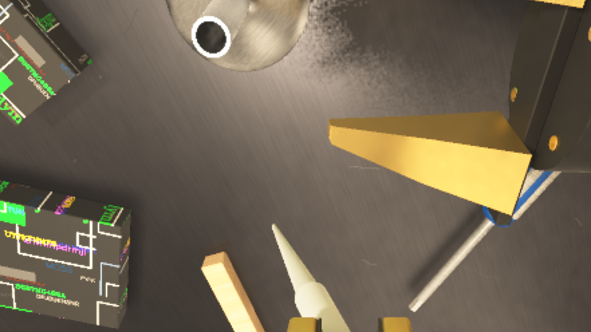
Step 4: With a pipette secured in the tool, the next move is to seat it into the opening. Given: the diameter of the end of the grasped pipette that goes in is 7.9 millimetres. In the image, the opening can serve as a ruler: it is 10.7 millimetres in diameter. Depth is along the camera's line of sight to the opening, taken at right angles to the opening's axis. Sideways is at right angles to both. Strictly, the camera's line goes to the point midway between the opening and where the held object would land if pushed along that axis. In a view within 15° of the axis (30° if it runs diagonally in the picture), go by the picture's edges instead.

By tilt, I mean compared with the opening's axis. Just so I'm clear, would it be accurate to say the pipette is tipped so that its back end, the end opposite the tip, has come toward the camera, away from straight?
Yes

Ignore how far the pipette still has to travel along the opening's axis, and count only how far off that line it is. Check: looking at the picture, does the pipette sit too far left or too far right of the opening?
Too far right

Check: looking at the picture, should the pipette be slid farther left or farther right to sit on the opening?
Farther left

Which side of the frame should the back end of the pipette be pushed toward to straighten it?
Left

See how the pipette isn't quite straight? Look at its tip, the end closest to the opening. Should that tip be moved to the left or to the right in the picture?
Right

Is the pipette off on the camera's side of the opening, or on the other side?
the other side

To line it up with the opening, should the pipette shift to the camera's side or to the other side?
the camera's side

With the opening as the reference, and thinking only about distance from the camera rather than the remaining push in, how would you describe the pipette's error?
Further from the camera than the target
